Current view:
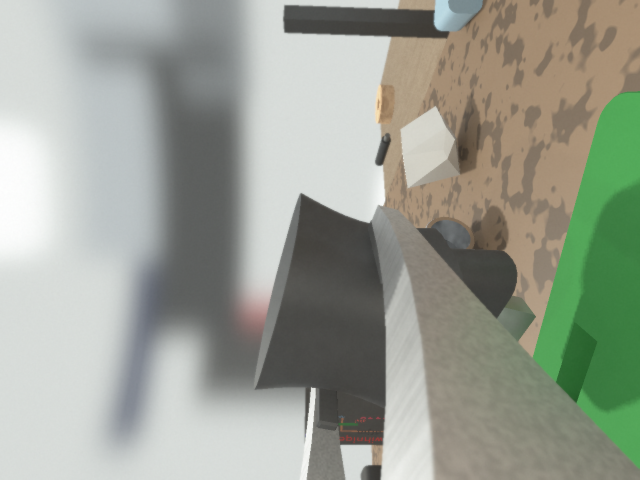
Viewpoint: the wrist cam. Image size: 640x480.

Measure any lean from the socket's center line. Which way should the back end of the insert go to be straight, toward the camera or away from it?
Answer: Away from the camera, by 10°.
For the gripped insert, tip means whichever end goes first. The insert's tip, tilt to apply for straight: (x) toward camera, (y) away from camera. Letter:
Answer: x
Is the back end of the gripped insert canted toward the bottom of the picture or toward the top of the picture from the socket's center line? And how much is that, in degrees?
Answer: up, 10°
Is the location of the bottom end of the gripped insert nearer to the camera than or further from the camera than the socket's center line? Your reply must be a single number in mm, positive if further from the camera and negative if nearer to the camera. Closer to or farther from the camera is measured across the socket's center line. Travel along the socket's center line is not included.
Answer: 5
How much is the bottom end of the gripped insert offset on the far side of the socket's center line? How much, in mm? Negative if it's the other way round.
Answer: 5
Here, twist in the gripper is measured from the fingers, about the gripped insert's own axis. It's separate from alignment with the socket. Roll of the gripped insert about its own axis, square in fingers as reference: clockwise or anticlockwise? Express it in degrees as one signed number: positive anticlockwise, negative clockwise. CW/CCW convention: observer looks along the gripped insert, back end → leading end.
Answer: 0
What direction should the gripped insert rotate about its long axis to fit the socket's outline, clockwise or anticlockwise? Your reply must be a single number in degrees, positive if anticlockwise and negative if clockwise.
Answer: 9
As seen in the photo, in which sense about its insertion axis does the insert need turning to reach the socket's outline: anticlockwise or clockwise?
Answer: anticlockwise
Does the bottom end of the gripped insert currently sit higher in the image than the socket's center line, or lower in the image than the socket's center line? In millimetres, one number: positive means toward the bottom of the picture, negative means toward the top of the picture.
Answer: -8
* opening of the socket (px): [572, 372]
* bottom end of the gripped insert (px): [508, 338]
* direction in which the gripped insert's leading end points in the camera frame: [0.96, 0.24, 0.13]
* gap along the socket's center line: 12 mm
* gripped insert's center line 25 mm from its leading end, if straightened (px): [409, 337]
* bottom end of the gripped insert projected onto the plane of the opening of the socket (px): [554, 339]
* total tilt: 14°
